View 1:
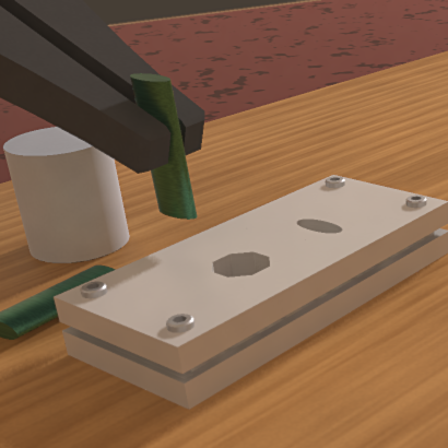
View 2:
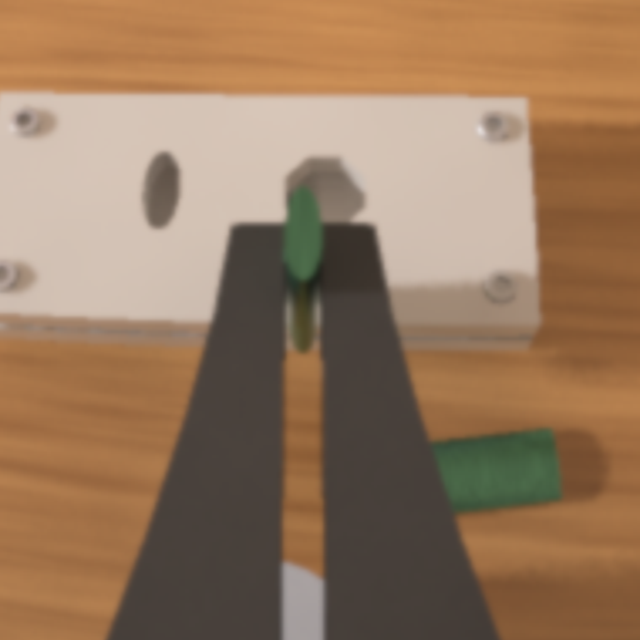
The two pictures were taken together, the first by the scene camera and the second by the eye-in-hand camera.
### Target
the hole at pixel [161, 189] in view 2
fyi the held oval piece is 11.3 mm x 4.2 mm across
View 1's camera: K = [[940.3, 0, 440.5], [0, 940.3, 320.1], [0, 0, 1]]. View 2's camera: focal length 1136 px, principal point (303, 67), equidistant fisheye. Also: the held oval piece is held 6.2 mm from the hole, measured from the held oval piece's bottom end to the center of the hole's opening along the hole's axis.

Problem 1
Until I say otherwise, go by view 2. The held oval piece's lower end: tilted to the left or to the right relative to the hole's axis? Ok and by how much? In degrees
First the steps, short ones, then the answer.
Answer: Lower end at (303, 314)
20 mm back along its center line: (303, 263)
If it were straight, that would be at (296, 262)
The difference has a component of 6.1 px to the right
At about 8.43 px/mm, that's 6.1 / 8.43 = 0.7 mm
Its tail end leans asin(0.7 / 20) = 2° that way, so its lower end points to the left
=> left, 2 degrees
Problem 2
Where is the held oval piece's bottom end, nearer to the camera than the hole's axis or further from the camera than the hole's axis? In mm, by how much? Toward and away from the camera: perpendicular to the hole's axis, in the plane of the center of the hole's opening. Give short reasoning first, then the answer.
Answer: View 2: lower end at (303, 314), hole at (161, 189)
View 1: lower end at (178, 213), hole at (319, 226)
Let g be the gap along the axis, d the offset away from view 2's camera, and s the offset to the right in view 2
s ≈ 14.7 mm
In view 2 it looks -22.3 mm out along the axis: 0.44 g + 0.9 d - 0.09 s = -22.3
In view 1 it looks 5.2 mm out along the axis: 0.93 g - 0.17 d - 0.34 s = 5.2
Solving: g = 6.2 mm, d = -26.3 mm
=> nearer, 26.3 mm
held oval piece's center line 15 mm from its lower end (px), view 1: (164, 147)
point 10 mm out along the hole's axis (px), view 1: (315, 184)
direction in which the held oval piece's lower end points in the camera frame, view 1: [0.05, 0.86, 0.50]
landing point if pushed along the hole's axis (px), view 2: (304, 327)
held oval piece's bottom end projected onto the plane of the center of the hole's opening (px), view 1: (182, 239)
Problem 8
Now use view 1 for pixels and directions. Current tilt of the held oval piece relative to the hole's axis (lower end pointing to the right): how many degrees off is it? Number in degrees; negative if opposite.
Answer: 2
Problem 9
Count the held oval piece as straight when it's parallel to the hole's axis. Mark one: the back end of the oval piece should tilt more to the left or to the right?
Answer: right
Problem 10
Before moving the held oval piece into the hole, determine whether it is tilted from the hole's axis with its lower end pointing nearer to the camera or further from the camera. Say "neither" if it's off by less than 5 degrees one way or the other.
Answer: neither
